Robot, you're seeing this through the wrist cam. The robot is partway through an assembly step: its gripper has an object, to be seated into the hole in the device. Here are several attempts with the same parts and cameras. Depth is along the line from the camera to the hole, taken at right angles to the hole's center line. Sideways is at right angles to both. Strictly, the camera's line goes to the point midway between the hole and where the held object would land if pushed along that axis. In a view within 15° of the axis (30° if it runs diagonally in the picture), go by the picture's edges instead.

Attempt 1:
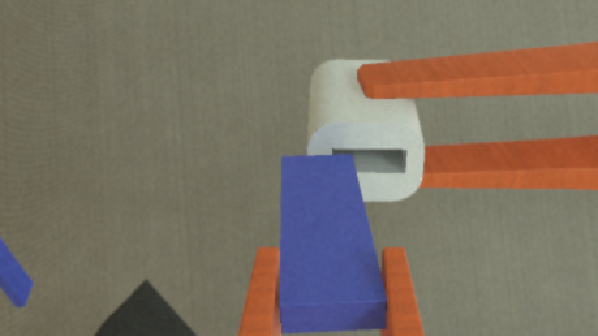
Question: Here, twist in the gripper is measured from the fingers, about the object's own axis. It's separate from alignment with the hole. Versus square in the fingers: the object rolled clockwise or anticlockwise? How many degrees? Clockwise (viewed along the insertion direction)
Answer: anticlockwise, 1°
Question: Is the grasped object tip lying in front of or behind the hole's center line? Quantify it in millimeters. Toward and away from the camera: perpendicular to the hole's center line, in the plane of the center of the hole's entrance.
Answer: in front, 0.6 mm
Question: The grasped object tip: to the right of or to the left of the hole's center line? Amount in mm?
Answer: left, 13.2 mm
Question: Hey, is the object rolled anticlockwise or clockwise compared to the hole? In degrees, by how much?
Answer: anticlockwise, 2°
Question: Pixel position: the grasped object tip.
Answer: (317, 165)
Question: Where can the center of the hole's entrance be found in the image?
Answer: (369, 161)
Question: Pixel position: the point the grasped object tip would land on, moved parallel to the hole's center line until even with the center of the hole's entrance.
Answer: (317, 160)
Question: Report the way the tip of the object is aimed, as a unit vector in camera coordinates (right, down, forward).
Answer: [-0.06, -0.37, 0.93]

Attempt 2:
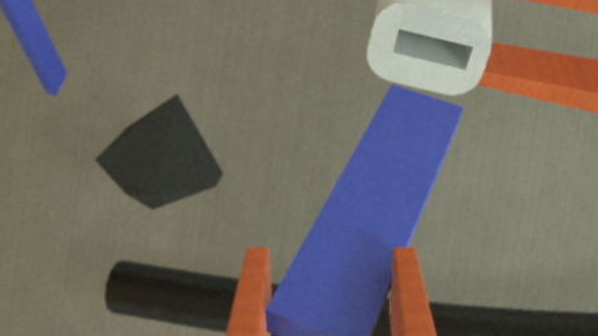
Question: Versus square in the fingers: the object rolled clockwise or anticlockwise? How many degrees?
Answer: clockwise, 9°
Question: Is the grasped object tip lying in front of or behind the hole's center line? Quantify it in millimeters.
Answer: behind, 4.9 mm
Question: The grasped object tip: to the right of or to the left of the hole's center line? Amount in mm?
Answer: left, 0.4 mm
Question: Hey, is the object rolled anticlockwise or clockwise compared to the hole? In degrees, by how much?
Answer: anticlockwise, 2°
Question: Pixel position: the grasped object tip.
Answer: (424, 104)
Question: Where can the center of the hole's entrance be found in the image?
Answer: (432, 49)
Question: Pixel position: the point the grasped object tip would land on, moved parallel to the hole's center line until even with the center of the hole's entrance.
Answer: (429, 66)
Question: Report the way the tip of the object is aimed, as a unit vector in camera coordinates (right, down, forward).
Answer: [0.32, -0.60, 0.73]

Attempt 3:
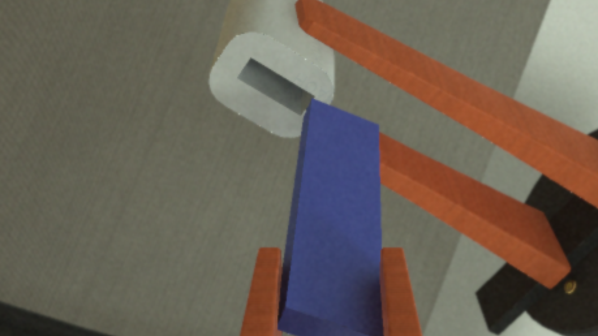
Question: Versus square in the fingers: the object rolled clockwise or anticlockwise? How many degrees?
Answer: clockwise, 23°
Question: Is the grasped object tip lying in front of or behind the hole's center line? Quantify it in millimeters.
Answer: behind, 3.7 mm
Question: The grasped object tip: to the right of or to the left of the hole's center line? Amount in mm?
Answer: right, 16.4 mm
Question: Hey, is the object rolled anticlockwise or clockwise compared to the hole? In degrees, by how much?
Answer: anticlockwise, 11°
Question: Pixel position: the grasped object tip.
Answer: (341, 120)
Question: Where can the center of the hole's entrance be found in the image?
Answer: (276, 87)
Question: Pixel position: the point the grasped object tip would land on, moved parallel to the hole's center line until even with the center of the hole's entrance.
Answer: (340, 103)
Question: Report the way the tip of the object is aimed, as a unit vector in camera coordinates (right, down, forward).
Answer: [0.03, -0.55, 0.83]

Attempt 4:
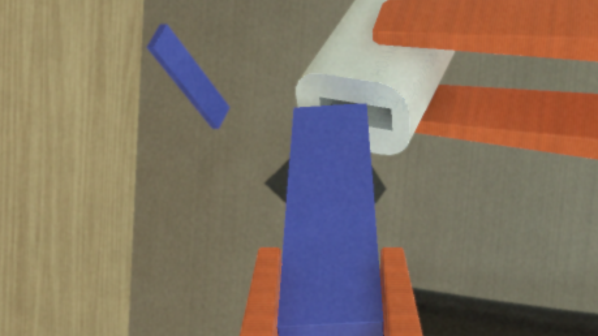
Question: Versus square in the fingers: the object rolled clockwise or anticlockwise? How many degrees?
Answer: anticlockwise, 4°
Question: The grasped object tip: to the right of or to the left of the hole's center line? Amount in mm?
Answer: left, 5.0 mm
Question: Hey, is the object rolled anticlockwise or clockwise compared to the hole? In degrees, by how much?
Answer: 0°
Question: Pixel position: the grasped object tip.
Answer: (330, 115)
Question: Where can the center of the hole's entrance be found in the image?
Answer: (355, 113)
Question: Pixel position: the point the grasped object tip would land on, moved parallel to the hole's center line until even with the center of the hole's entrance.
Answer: (337, 104)
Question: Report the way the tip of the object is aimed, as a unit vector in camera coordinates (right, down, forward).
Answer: [-0.01, -0.57, 0.82]

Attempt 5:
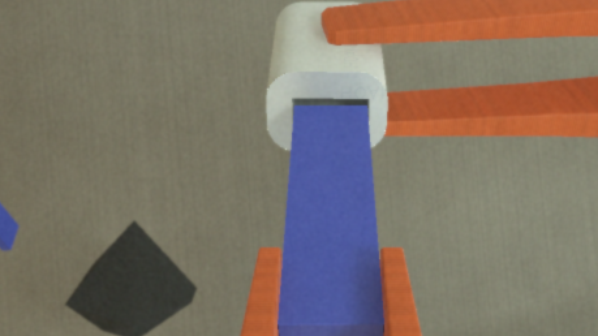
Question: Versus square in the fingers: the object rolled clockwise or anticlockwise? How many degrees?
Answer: 0°
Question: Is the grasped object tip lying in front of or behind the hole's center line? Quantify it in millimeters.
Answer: 0.0 mm
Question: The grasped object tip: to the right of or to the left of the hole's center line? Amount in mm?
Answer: 0.0 mm
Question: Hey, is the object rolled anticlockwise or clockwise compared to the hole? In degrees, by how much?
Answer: 0°
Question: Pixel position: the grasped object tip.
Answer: (330, 115)
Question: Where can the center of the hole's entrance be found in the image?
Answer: (330, 110)
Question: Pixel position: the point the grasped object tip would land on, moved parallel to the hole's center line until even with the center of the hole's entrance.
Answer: (330, 110)
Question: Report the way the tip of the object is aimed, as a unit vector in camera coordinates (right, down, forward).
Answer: [-0.01, -0.57, 0.82]
